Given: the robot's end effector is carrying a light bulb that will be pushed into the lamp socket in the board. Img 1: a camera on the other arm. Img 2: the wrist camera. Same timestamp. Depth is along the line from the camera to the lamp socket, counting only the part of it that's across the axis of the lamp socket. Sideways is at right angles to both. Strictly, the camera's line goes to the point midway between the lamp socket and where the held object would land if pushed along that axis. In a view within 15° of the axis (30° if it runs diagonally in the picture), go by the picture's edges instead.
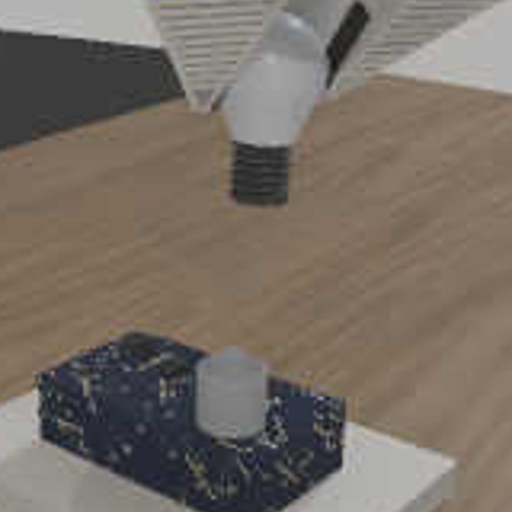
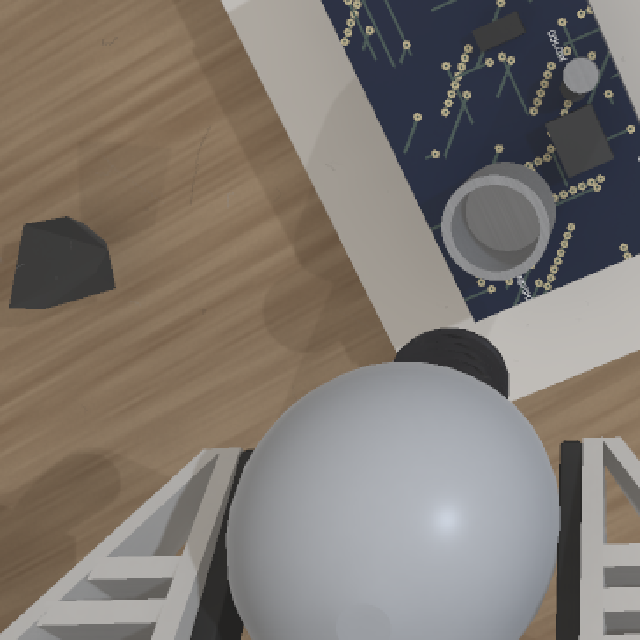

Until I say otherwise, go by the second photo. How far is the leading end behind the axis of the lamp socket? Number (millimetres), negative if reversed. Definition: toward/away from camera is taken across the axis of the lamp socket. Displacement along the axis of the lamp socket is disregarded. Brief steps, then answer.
The second photo: leading end at [450, 382], lamp socket at [495, 228]
The first photo: leading end at [258, 199], lamp socket at [232, 367]
Let g be the gap along the axis, d the offset away from the second photo's camera, and s the offset to the right in the second photo
s ≈ 4.7 mm
In the second photo it looks 17.6 mm out along the axis: 0.25 g + 0.97 d - 0.06 s = 17.6
In the first photo it looks 38.4 mm out along the axis: 0.9 g - 0.43 d = 38.4
Solving: g = 45.8 mm, d = 6.6 mm
=> 6.6
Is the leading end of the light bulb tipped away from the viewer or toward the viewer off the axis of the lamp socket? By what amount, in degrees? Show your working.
If it were straight, the light bulb would be seen about 24° from end-on
It's seen about 23° from end-on
Its back end leans 24 - 23 = 1° toward the viewer, so its leading end points away from the viewer
=> away, 1°
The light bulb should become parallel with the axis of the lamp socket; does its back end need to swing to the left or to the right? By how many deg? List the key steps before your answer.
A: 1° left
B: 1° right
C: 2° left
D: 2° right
Leading end at [450, 382]
30 mm back along its center line: [400, 524]
If it were straight, that would be at [381, 524]
The difference has a component of 16.0 px to the right
At about 12.35 px/mm, that's 16.0 / 12.35 = 1.3 mm
Its back end leans asin(1.3 / 30) = 2° that way, so its leading end points to the left
=> C
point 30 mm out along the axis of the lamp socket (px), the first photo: [235, 253]
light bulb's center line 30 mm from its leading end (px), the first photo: [268, 68]
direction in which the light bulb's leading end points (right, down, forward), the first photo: [-0.08, 0.93, 0.37]
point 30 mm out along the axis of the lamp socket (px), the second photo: [463, 278]
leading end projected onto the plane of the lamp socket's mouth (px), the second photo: [502, 275]
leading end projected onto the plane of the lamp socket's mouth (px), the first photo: [251, 380]
